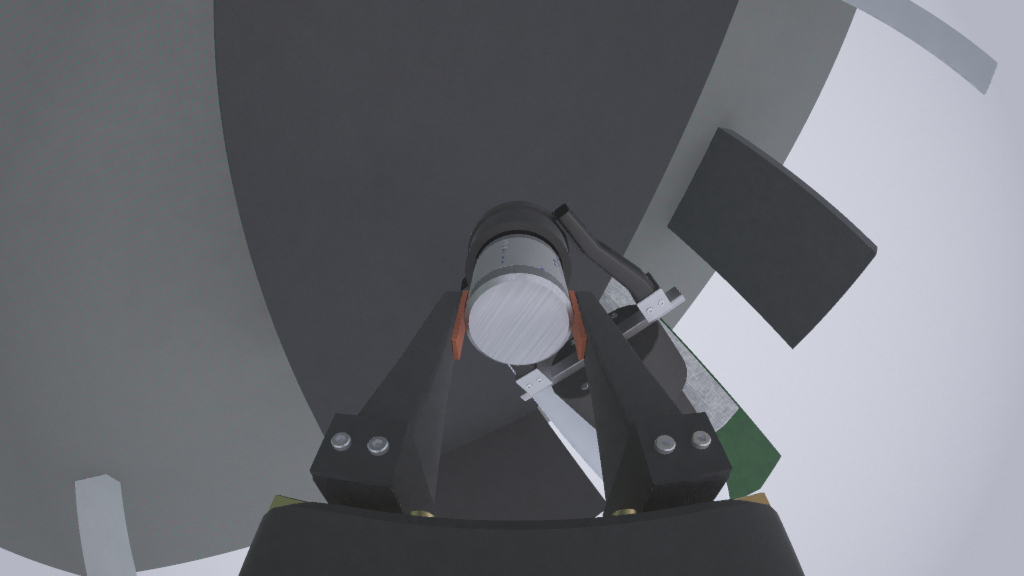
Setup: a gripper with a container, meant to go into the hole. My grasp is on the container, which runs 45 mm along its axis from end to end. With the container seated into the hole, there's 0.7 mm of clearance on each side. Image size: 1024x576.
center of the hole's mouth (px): (518, 272)
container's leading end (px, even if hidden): (518, 273)
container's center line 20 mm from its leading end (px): (518, 293)
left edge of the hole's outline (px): (473, 271)
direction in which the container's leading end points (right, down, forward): [0.00, -0.45, 0.89]
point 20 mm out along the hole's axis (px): (517, 292)
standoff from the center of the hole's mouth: 0.4 mm
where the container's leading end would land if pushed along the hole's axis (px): (518, 273)
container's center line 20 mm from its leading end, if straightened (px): (517, 293)

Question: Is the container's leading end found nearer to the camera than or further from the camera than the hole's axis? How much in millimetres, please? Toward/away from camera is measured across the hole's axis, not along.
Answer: further, 0.6 mm

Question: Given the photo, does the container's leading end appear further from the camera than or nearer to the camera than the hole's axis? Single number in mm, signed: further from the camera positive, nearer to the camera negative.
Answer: 0.6

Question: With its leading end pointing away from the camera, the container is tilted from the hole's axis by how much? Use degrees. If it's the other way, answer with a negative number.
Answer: 0
